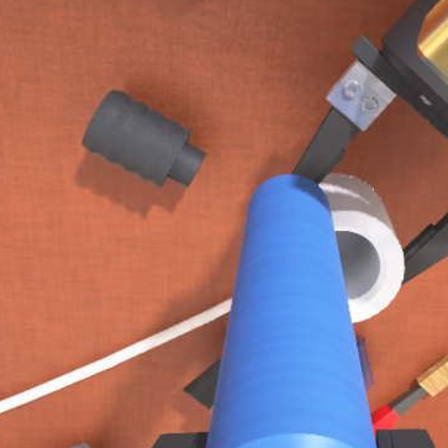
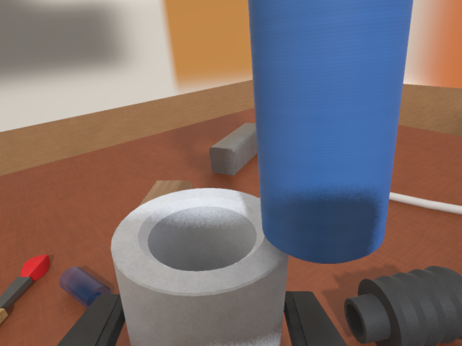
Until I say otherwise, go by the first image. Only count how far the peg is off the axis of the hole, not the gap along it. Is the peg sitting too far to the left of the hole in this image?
Yes
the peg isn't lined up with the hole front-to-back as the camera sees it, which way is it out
forward, toward the camera
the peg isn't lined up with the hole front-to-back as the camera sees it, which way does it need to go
back, away from the camera
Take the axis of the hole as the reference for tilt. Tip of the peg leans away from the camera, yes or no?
No
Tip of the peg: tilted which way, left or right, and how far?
3° to the left
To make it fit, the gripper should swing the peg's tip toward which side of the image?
Right
